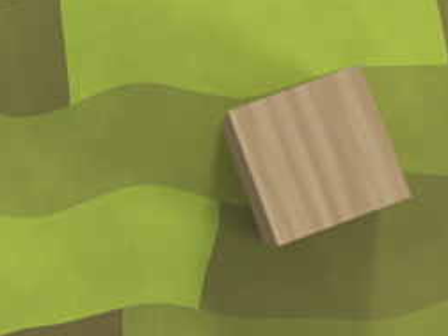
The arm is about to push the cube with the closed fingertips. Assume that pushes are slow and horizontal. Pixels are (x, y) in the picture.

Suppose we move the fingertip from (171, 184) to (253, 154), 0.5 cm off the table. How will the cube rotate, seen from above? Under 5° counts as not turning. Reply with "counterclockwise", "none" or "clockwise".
clockwise
